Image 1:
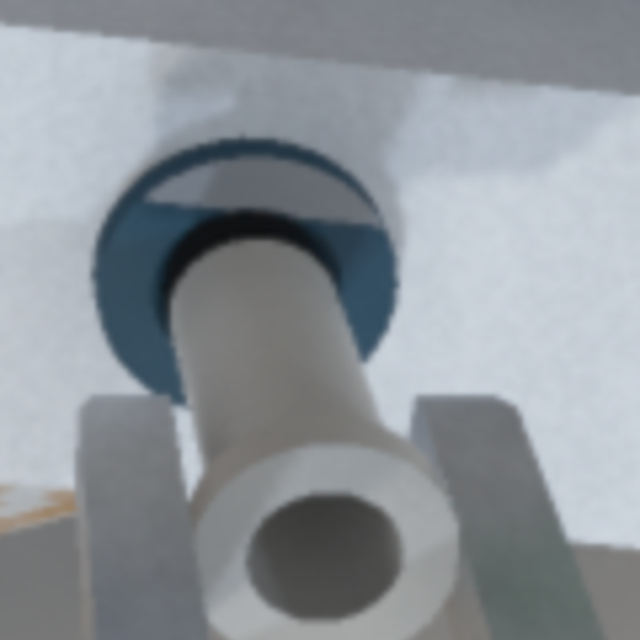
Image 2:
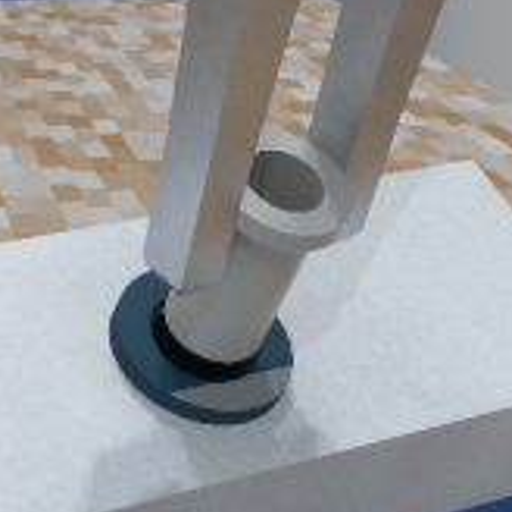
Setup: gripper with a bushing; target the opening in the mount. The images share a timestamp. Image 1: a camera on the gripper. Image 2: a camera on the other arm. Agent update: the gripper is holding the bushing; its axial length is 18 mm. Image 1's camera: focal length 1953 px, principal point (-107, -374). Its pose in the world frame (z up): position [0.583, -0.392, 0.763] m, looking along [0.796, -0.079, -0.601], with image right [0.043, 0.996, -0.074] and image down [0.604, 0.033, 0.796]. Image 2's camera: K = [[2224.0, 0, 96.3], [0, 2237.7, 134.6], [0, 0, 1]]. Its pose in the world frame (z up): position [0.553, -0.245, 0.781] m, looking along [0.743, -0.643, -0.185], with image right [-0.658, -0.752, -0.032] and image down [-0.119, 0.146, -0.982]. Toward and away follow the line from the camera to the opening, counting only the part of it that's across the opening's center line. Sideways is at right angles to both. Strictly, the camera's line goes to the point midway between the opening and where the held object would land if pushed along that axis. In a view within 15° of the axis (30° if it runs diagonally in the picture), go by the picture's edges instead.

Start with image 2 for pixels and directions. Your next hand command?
It's lined up and straight, so push it straight in.
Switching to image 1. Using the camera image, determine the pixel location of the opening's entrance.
(247, 290)
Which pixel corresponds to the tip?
(253, 312)
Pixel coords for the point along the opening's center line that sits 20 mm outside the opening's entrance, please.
(321, 552)
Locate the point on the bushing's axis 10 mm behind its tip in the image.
(289, 435)
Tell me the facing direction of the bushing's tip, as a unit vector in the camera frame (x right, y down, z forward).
[0.00, -0.29, 0.96]
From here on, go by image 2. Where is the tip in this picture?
(213, 321)
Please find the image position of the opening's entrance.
(205, 336)
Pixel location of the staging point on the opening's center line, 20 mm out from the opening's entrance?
(282, 183)
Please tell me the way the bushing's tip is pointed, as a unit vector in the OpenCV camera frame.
[-0.30, 0.70, 0.64]
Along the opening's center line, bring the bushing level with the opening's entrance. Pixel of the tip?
(205, 337)
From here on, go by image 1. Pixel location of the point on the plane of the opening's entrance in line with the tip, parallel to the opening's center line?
(247, 289)
